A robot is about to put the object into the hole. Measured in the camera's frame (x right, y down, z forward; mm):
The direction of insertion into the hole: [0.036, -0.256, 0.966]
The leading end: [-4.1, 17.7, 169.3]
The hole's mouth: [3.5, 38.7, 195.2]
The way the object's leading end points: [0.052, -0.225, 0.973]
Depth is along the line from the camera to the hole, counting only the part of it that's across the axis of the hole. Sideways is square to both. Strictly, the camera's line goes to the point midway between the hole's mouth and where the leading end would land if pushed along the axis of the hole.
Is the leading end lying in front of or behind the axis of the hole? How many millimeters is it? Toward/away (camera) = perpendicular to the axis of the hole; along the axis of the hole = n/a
in front, 26.2 mm
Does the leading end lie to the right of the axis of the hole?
no
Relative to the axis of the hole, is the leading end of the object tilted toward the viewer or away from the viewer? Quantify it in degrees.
away, 2°
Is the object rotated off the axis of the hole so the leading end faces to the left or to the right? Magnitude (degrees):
right, 1°
